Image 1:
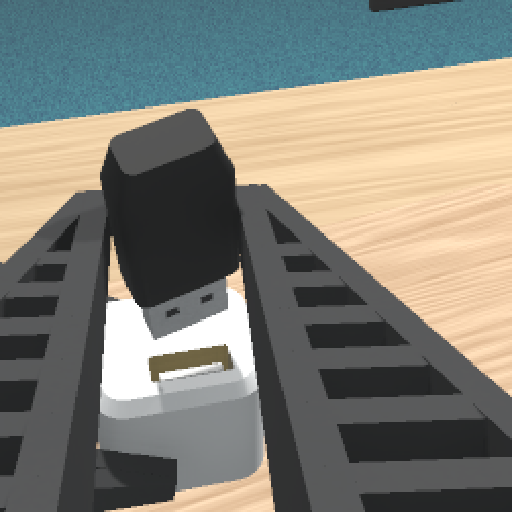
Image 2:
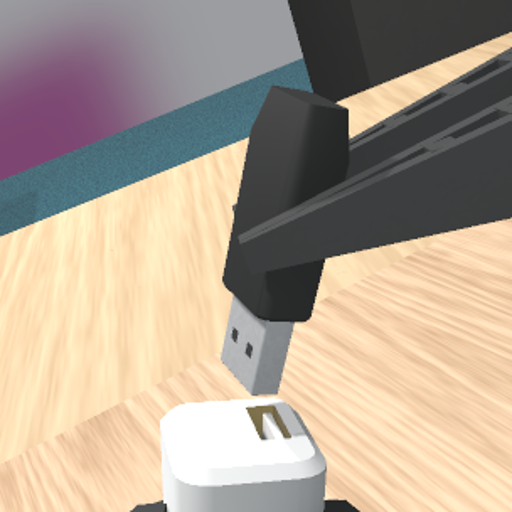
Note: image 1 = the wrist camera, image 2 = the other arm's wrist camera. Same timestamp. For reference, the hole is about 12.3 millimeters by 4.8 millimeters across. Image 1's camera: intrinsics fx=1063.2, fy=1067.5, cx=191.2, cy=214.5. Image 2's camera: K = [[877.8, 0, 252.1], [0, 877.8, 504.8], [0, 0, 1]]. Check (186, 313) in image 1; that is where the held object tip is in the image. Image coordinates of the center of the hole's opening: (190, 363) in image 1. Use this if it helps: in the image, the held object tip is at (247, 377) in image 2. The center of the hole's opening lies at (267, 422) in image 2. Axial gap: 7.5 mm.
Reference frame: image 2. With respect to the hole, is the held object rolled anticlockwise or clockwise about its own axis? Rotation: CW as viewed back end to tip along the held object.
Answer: Anticlockwise
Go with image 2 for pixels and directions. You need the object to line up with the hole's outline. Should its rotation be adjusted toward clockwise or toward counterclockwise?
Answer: It should be adjusted toward clockwise.
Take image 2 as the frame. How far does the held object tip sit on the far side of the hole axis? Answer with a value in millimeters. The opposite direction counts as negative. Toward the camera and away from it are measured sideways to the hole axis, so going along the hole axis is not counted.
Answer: -0.4
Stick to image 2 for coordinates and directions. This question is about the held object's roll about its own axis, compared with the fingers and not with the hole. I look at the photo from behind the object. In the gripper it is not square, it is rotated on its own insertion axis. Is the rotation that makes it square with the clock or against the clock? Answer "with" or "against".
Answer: with
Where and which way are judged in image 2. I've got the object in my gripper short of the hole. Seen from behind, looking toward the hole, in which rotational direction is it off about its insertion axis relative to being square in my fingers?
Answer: Counter-clockwise
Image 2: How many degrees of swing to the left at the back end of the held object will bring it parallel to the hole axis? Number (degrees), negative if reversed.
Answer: 11
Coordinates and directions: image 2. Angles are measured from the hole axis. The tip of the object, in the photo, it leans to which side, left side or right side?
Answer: left
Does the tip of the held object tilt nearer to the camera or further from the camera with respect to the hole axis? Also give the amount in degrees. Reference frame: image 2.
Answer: Further, 1°
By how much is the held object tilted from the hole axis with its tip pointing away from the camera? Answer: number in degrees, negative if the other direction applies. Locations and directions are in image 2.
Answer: 1
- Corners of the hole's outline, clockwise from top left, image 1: (146, 357), (227, 343), (234, 368), (151, 383)
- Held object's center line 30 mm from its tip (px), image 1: (169, 190)
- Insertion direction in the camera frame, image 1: [0.04, 0.72, 0.69]
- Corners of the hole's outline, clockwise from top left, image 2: (245, 407), (274, 405), (292, 438), (261, 440)
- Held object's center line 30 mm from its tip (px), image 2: (292, 173)
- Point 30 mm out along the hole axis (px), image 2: (273, 225)
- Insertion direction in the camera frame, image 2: [-0.02, 0.86, 0.51]
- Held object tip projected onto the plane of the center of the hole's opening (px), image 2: (247, 422)
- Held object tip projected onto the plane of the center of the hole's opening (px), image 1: (188, 346)
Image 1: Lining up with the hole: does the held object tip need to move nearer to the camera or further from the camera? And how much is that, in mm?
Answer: Nearer, 3.2 mm
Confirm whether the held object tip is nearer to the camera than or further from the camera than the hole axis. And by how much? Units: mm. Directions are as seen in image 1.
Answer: Further, 3.2 mm
